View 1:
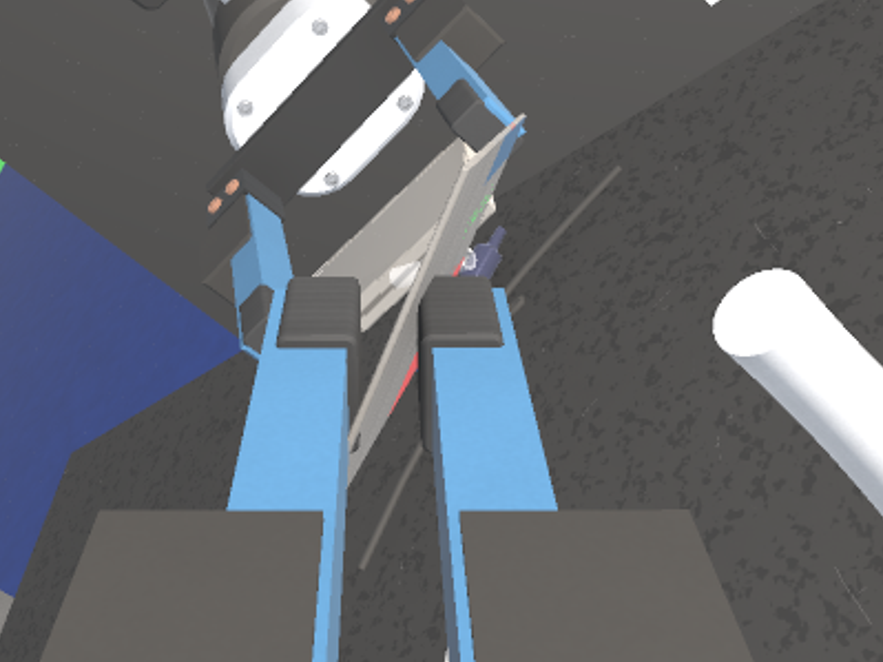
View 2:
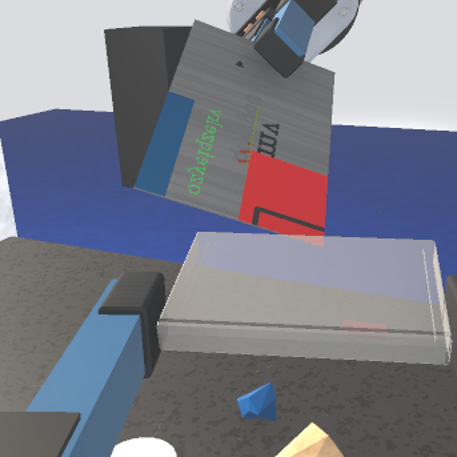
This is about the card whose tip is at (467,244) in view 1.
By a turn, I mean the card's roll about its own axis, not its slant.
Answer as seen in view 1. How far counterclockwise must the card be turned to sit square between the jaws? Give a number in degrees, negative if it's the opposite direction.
23
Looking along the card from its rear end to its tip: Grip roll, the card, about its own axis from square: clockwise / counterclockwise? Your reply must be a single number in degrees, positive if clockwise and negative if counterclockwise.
23
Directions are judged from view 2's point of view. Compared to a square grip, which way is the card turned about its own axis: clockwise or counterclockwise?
Counterclockwise
